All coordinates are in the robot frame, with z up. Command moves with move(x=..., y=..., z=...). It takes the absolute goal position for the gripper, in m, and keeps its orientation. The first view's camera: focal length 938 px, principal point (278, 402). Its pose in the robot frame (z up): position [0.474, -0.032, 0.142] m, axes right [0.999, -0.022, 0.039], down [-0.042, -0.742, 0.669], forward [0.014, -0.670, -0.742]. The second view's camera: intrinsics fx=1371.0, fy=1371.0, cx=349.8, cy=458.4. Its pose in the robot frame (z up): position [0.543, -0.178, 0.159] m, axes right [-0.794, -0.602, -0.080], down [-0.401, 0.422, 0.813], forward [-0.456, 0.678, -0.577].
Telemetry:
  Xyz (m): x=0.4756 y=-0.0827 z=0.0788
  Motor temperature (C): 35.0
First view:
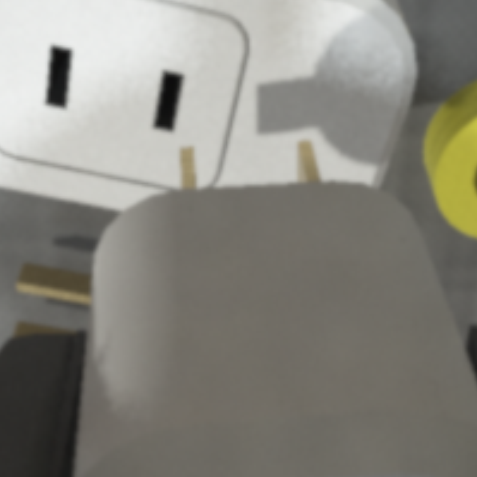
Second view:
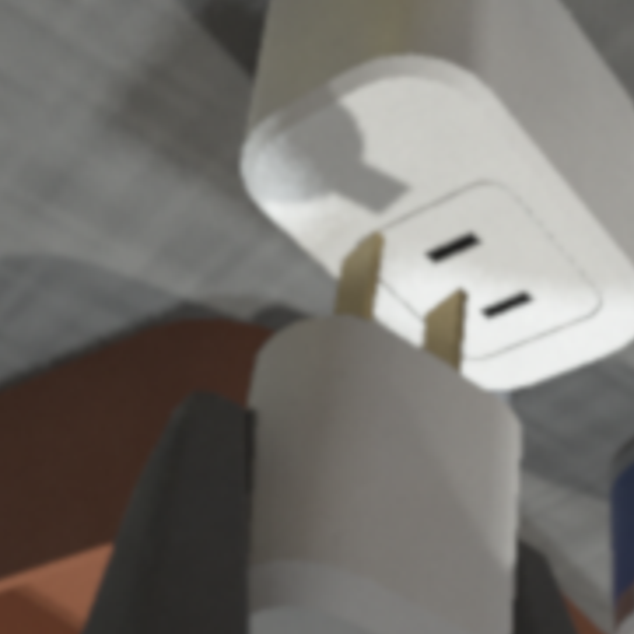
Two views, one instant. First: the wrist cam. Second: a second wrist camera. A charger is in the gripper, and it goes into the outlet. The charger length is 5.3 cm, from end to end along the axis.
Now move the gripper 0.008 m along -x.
move(x=0.4676, y=-0.0827, z=0.0788)

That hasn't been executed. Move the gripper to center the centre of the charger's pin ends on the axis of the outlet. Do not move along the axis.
move(x=0.4606, y=-0.0783, z=0.0788)

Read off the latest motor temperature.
35.0 C
